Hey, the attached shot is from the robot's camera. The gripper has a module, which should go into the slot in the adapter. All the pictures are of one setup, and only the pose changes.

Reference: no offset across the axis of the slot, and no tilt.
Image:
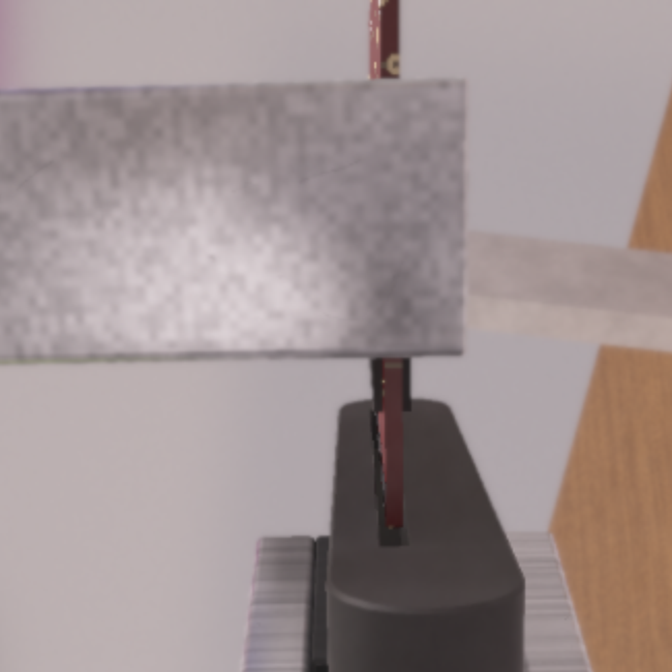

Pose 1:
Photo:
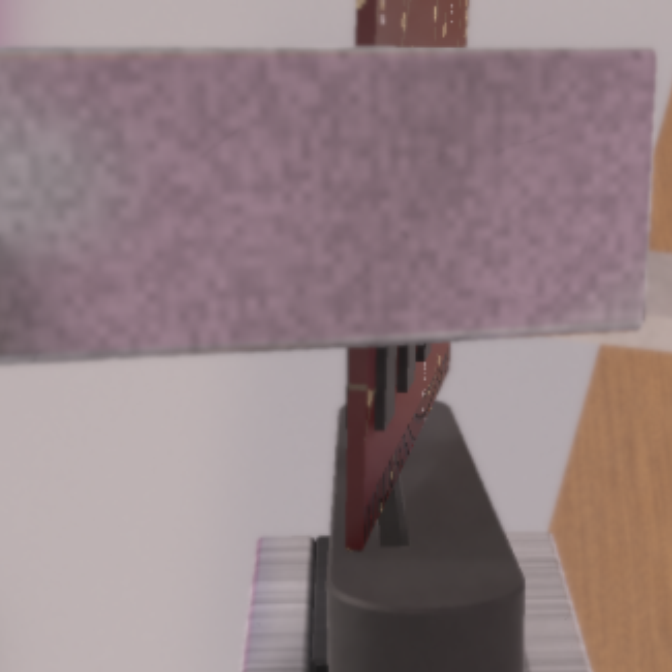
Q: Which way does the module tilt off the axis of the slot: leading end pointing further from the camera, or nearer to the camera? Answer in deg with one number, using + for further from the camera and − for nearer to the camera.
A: 5
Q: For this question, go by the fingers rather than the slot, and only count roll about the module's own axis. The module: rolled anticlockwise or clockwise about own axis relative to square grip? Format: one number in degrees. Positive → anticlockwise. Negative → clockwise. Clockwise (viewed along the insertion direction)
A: -25
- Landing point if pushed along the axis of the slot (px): (409, 470)

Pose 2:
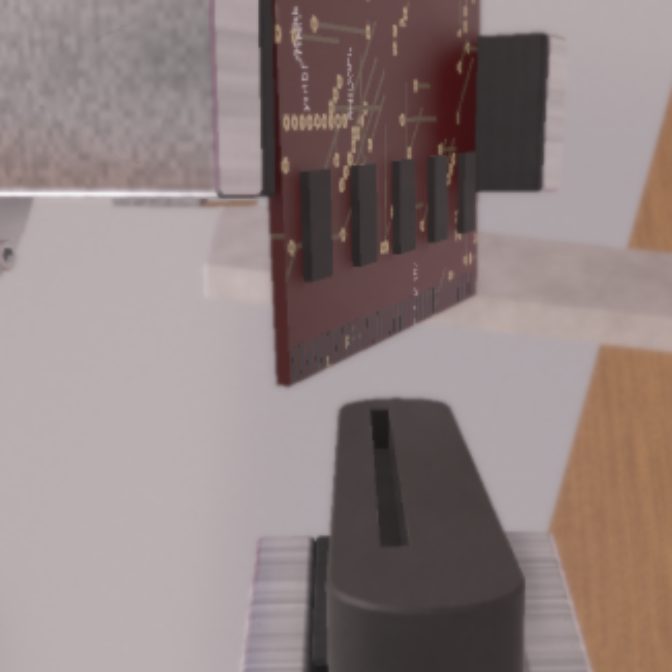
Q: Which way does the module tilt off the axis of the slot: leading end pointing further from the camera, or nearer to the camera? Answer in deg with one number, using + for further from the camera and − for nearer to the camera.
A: 2
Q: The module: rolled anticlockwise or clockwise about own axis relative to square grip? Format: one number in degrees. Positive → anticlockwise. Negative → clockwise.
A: 8
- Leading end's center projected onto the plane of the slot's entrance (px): (396, 438)

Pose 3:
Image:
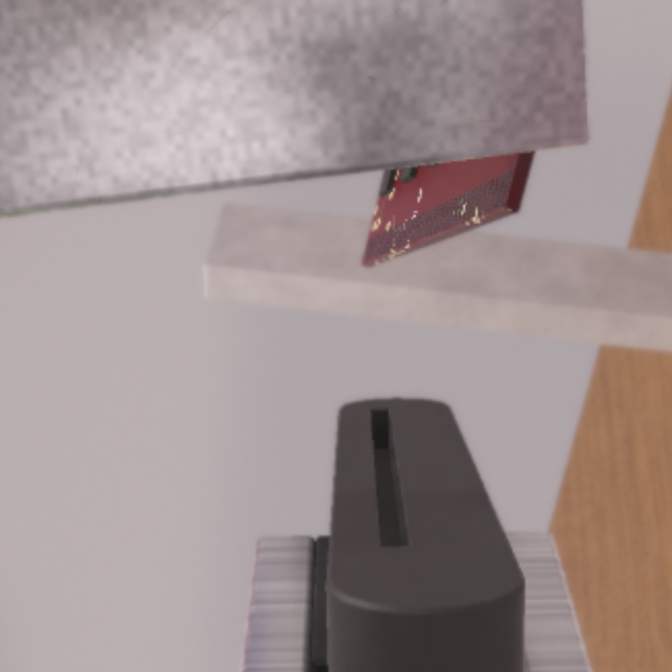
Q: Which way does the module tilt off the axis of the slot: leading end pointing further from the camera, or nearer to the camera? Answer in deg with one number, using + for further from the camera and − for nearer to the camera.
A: -12
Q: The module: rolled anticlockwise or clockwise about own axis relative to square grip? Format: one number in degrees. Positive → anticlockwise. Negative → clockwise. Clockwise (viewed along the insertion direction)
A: 8
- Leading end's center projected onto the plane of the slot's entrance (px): (422, 430)

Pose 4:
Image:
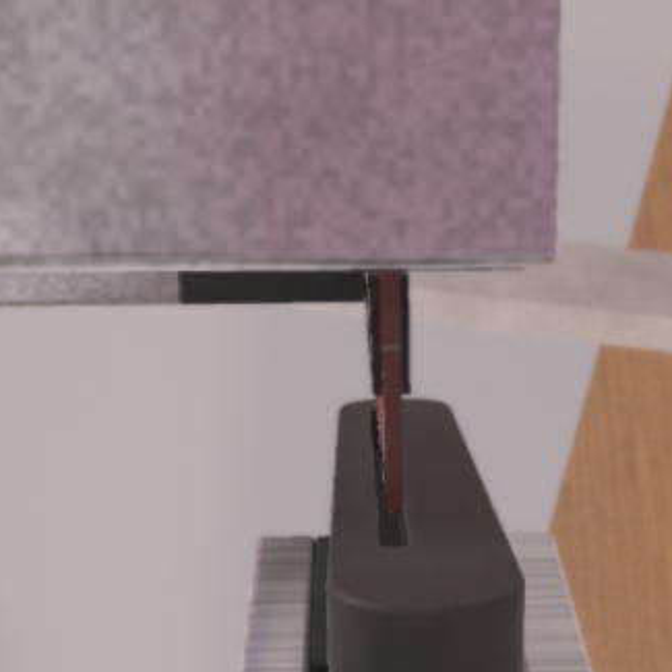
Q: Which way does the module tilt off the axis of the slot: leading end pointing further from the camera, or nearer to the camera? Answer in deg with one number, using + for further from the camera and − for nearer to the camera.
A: 0
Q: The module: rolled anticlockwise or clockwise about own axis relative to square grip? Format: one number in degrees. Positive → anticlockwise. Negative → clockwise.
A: -10
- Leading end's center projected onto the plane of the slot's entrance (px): (385, 462)

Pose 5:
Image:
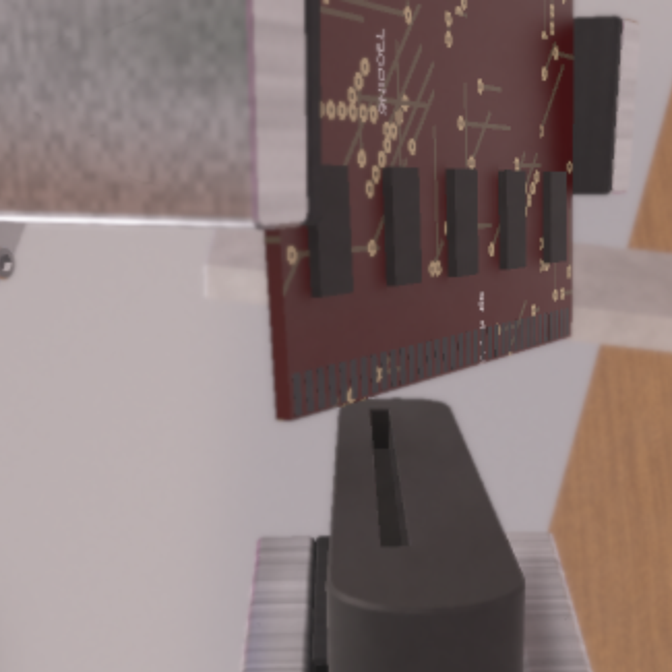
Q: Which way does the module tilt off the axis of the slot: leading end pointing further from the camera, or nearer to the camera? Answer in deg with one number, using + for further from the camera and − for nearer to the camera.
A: -2
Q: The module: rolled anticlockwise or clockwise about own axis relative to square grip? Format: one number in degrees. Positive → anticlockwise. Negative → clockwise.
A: 0
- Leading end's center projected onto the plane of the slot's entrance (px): (455, 479)

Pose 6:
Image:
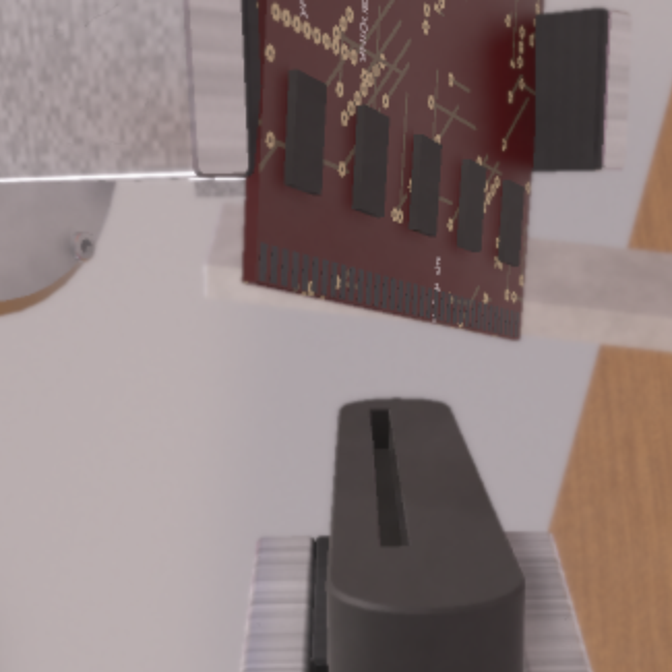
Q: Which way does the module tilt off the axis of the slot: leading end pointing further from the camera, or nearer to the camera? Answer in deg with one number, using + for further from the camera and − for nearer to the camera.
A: -10
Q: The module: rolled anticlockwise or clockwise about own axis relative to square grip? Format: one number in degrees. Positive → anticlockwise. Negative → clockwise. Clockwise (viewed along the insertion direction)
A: 8
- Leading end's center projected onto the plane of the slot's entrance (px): (409, 448)

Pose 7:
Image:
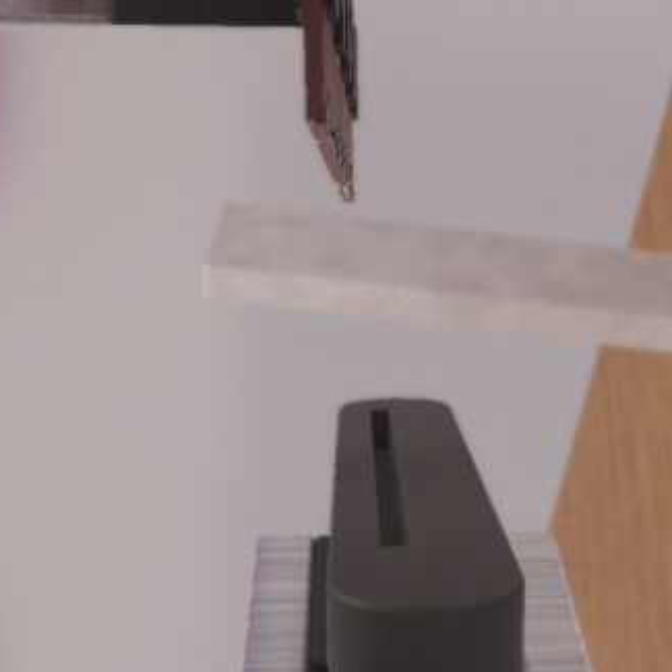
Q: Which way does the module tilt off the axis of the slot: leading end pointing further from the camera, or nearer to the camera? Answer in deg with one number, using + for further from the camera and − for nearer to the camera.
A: -6
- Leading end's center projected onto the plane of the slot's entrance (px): (342, 462)
